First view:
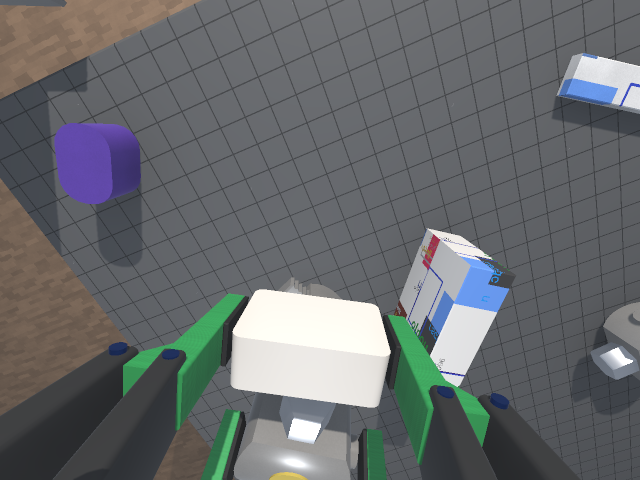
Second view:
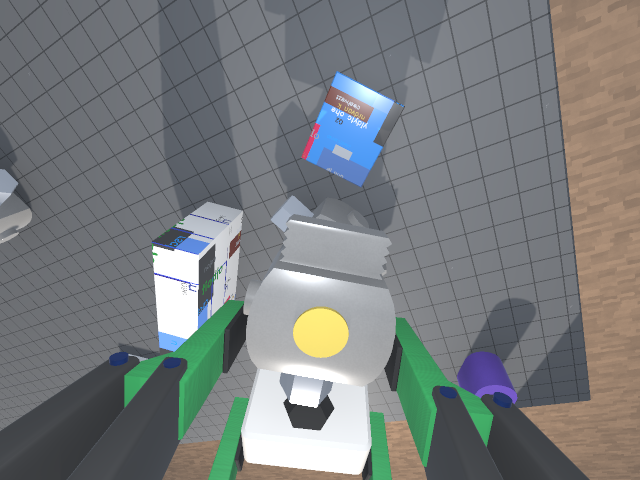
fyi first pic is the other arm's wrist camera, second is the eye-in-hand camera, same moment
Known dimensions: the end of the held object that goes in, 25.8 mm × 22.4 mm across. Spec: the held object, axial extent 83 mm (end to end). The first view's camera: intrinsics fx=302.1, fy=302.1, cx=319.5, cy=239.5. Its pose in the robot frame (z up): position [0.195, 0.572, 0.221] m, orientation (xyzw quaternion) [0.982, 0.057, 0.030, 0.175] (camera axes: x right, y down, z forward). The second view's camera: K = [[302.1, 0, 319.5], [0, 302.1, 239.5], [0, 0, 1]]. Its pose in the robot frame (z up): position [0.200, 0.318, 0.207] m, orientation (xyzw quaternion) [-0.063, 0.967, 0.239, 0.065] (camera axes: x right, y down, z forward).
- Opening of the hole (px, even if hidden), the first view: [307, 372]
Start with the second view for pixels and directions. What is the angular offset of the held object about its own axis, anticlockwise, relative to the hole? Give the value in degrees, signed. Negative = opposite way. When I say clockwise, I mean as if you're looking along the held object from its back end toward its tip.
0.0
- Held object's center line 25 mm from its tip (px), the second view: [314, 344]
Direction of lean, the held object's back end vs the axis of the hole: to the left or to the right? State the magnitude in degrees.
5.4° right
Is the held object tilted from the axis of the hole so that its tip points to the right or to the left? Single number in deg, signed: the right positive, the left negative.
-5.4
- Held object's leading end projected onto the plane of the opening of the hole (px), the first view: [313, 372]
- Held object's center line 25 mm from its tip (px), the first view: [302, 423]
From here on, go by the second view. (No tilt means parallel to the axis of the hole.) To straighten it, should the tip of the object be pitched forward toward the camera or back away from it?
The tip should be pitched back away from the camera.
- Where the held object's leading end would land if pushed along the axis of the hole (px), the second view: [303, 404]
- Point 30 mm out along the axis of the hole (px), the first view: [301, 422]
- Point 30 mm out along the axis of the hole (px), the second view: [312, 369]
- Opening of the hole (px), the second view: [308, 405]
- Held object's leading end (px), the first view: [310, 397]
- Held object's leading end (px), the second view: [304, 388]
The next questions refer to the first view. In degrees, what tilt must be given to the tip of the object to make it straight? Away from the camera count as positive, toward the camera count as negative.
+16.1°
